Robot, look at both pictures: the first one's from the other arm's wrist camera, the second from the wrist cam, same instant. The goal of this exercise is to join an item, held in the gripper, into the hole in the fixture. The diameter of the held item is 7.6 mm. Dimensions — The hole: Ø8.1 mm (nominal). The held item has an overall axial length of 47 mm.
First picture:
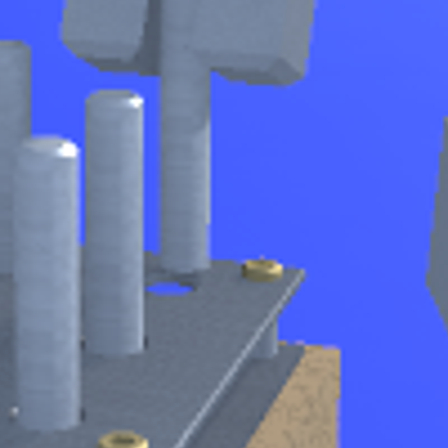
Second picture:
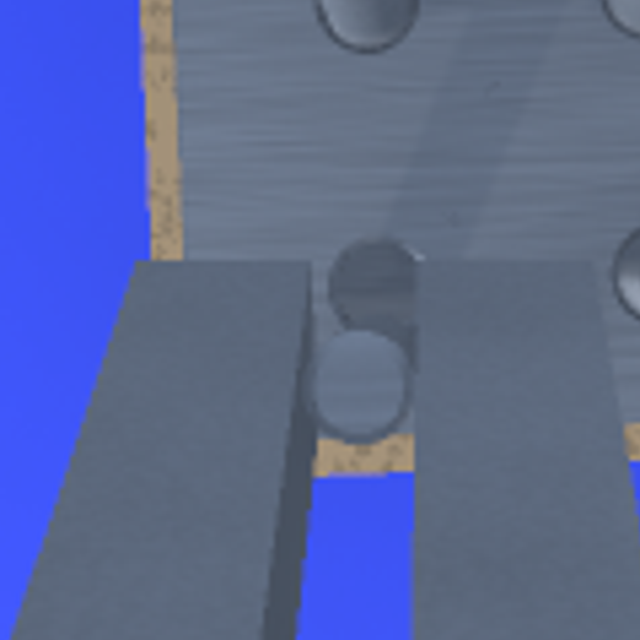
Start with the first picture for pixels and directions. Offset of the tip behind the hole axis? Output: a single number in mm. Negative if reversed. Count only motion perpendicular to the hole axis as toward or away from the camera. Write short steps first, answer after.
Tip at [183, 269], hole at [168, 282]
Gap along the axis ≈ 0.2 mm
Pushed straight in, it lands at [183, 270]
Its miss has a component of 12.7 px away from the viewer
Scale that way ≈ 2.22 px/mm
Offset = 12.7 / 2.22 = 5.7 mm
=> +5.7
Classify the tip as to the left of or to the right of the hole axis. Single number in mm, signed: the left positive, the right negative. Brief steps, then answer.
Tip at [183, 269], hole at [168, 282]
Gap along the axis ≈ 0.2 mm
Pushed straight in, it lands at [183, 270]
Its miss has a component of 14.4 px to the right
Scale that way ≈ 6.72 px/mm
Offset = 14.4 / 6.72 = 2.1 mm
=> -2.1
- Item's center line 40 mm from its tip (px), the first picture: [186, 8]
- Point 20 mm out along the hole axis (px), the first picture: [170, 152]
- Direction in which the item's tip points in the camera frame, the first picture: [0.01, 0.97, 0.25]
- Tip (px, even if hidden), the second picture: [378, 356]
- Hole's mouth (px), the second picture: [379, 287]
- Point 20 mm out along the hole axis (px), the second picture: [373, 290]
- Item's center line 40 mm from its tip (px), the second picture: [362, 382]
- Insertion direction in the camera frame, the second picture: [-0.01, 0.00, 1.00]
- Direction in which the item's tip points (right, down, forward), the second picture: [-0.01, 0.00, 1.00]
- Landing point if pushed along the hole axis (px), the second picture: [378, 356]
